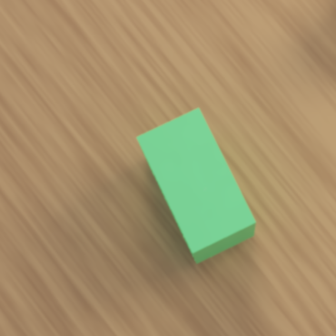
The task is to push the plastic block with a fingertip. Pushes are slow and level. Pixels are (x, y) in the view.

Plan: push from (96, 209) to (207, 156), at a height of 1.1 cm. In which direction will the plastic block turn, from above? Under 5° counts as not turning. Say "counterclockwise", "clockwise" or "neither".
clockwise
